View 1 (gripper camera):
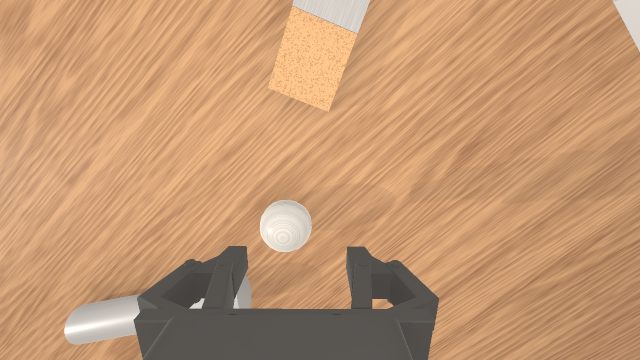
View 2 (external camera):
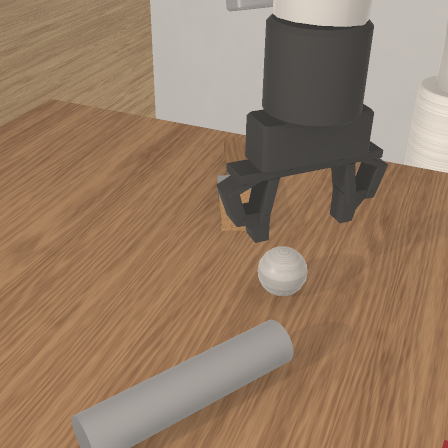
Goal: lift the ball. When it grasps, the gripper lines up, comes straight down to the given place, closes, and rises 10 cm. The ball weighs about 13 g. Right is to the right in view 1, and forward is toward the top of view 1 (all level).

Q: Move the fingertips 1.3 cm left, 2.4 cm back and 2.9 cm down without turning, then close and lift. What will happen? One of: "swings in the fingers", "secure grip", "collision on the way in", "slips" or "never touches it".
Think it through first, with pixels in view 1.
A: Open fingertips: (242, 263) and (321, 264)
Their height above the table: 2.3 cm
Way in: clear.
Between the pads: nothing. They close 0.3 cm to the side of it.
Answer: never touches it

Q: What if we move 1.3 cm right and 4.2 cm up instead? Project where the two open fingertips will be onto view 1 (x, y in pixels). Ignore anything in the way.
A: (251, 321) and (391, 321)

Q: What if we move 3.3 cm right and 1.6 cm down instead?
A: (309, 240) and (398, 241)
